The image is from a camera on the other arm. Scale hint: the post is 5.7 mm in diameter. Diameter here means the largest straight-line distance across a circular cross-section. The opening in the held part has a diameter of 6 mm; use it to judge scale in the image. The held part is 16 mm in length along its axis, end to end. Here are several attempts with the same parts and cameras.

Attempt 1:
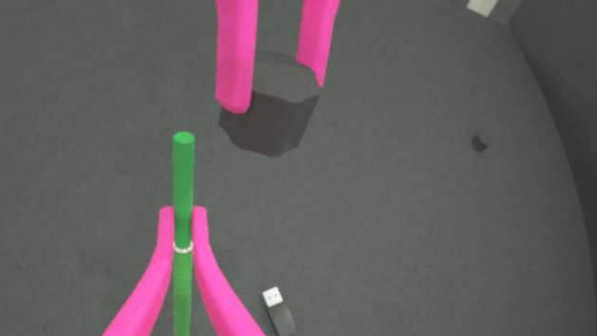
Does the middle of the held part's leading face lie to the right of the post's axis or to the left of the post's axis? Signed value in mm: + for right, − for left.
+18.8
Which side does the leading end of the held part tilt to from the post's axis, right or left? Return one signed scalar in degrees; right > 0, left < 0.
-6
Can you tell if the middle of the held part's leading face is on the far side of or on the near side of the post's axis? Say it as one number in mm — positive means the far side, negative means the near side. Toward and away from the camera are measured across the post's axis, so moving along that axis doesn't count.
-7.1
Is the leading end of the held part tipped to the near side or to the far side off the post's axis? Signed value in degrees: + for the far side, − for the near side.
+12
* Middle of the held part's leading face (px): (260, 127)
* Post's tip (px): (183, 136)
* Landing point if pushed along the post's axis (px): (255, 157)

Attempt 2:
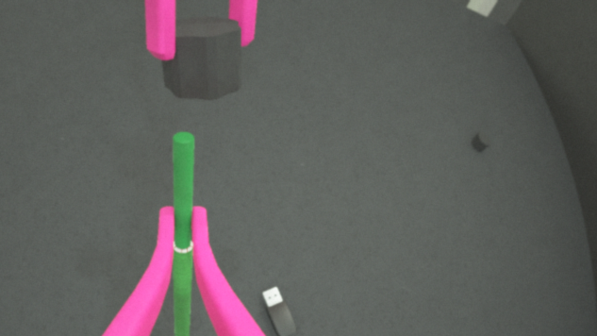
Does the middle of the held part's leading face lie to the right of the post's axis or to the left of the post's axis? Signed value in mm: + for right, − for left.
+4.8
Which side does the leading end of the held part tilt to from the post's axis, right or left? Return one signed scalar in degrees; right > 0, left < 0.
+5
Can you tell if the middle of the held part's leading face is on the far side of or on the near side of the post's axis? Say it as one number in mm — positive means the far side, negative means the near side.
+4.7
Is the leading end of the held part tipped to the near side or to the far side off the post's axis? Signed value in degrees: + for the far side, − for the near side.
+2
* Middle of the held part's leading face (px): (203, 83)
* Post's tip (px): (183, 136)
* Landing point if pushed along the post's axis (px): (201, 128)

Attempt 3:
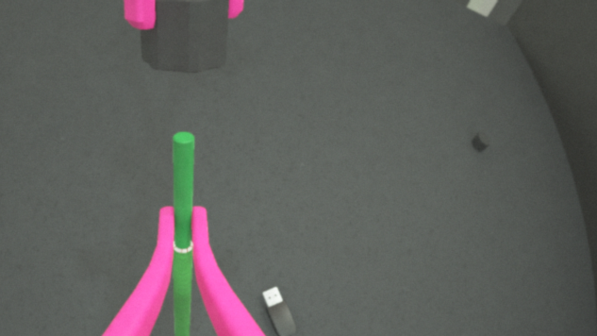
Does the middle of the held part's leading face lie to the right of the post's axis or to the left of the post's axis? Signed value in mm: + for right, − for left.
0.0
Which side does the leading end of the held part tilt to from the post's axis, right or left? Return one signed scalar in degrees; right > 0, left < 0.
0
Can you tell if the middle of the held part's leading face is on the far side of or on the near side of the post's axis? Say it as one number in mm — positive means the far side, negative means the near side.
0.0
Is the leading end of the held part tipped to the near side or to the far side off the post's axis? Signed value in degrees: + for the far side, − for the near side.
0
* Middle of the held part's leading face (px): (184, 59)
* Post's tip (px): (183, 136)
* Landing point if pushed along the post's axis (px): (183, 136)

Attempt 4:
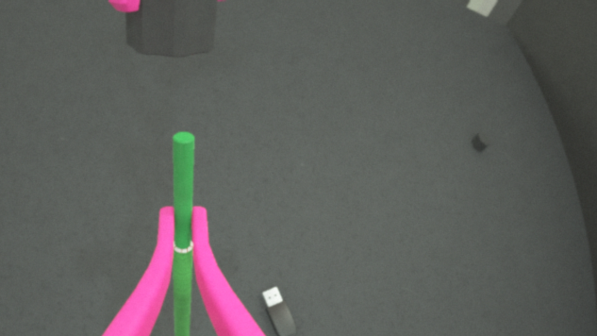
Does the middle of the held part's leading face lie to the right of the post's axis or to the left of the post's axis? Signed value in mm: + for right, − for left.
-3.0
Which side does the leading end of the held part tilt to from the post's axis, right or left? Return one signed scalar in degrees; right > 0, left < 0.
-2
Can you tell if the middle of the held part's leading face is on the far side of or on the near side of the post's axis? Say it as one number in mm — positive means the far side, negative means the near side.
-1.8
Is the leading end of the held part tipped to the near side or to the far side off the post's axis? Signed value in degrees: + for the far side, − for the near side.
+1
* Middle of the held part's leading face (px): (171, 43)
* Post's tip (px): (183, 136)
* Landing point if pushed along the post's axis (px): (172, 140)

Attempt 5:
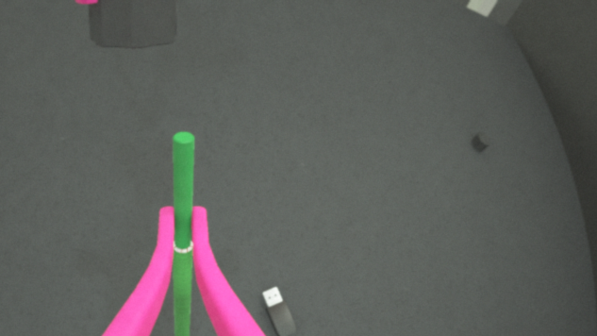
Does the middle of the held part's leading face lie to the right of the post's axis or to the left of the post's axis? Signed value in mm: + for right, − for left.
-11.4
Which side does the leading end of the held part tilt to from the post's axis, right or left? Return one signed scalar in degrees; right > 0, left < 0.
-2
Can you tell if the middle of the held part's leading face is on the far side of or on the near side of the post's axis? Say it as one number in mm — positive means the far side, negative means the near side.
-0.5
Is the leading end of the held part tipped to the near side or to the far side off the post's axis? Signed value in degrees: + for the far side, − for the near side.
-2
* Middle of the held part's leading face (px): (133, 38)
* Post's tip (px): (183, 136)
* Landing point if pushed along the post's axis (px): (140, 139)

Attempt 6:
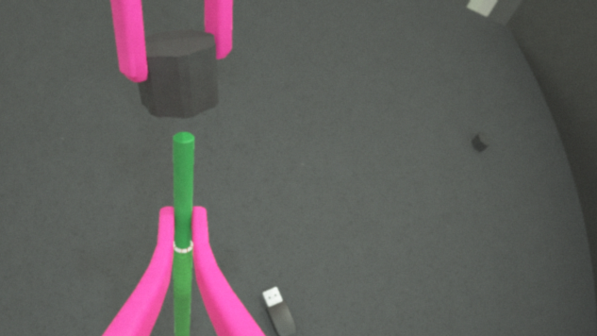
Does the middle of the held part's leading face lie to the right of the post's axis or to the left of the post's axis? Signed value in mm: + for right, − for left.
-0.8
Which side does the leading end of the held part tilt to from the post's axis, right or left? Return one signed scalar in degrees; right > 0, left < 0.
+6
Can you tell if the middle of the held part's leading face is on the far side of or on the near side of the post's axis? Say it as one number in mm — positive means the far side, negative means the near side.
+1.3
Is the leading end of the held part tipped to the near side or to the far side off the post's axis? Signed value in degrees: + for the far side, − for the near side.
+4
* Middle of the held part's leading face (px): (180, 99)
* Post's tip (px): (183, 136)
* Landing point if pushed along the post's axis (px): (180, 134)

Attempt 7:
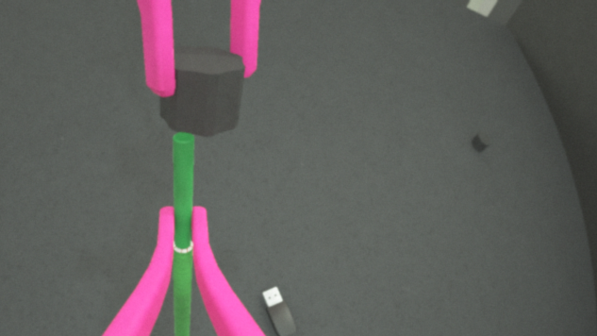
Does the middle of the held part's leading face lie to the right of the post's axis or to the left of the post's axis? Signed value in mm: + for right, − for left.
+3.9
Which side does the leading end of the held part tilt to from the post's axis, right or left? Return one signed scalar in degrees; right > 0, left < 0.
-2
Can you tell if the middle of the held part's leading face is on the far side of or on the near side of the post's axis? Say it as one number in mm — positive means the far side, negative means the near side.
-1.5
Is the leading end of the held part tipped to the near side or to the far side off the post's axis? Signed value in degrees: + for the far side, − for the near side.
+1
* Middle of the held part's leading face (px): (199, 116)
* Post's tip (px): (183, 136)
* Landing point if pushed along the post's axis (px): (198, 139)

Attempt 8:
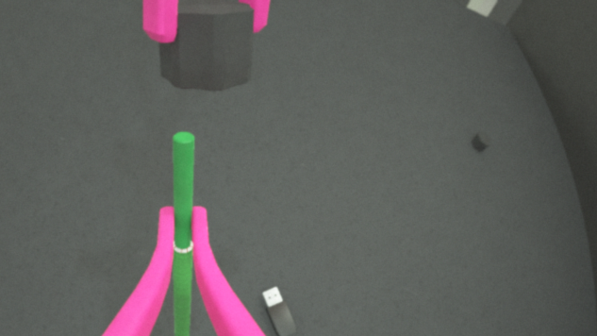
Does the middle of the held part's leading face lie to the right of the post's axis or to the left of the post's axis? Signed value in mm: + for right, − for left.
+5.0
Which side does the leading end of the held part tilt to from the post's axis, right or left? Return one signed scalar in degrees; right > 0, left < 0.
+2
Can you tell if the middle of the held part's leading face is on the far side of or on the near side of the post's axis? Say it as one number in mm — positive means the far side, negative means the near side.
-6.7
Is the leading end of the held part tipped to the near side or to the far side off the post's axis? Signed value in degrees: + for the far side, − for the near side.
0
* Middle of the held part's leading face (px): (206, 74)
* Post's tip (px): (183, 136)
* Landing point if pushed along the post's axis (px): (203, 150)
